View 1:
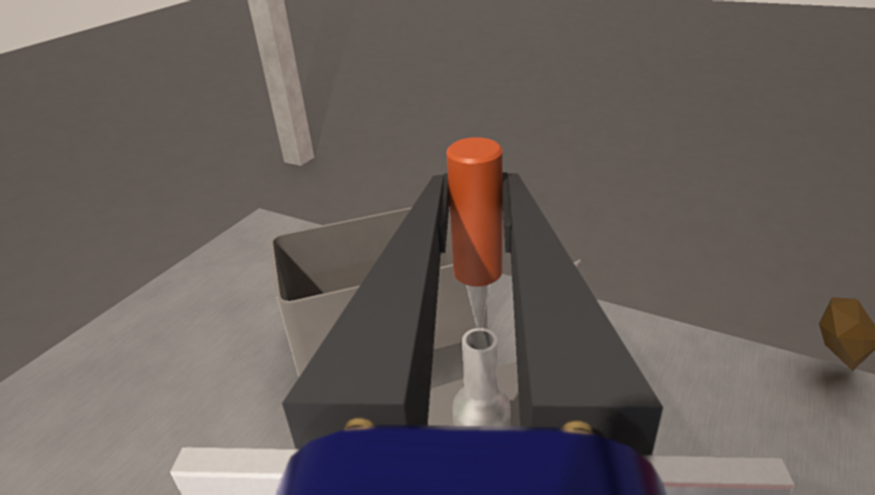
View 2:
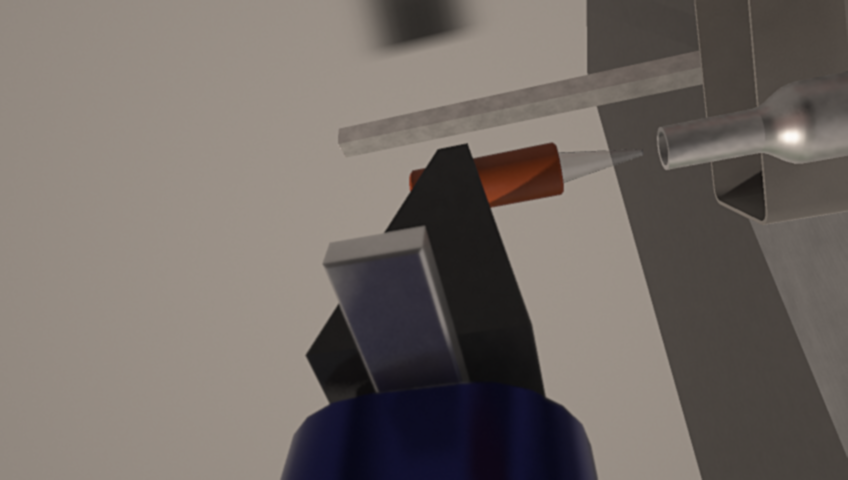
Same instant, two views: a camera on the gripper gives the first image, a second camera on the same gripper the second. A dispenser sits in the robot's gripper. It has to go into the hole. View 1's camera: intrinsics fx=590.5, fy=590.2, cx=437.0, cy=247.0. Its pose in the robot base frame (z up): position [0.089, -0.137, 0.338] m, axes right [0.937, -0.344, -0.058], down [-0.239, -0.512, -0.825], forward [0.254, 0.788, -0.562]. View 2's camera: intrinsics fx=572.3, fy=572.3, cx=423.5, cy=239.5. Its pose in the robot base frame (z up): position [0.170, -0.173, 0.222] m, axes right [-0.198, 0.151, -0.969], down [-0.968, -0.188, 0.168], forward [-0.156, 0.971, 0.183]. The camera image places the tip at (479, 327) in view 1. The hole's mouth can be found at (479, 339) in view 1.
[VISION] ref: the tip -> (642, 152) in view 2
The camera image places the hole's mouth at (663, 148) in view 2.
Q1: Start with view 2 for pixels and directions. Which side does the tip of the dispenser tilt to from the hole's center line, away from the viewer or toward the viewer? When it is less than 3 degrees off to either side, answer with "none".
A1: none
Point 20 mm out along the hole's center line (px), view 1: (478, 300)
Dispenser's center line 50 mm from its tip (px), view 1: (476, 217)
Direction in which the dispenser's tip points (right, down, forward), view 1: [0.06, 0.82, 0.56]
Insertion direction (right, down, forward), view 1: [0.06, 0.83, 0.56]
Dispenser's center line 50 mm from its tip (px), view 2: (488, 181)
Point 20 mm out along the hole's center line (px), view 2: (599, 160)
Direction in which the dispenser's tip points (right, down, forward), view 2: [0.97, -0.17, -0.18]
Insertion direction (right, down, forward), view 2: [0.97, -0.17, -0.18]
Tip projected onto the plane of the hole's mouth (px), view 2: (663, 148)
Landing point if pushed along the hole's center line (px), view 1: (479, 339)
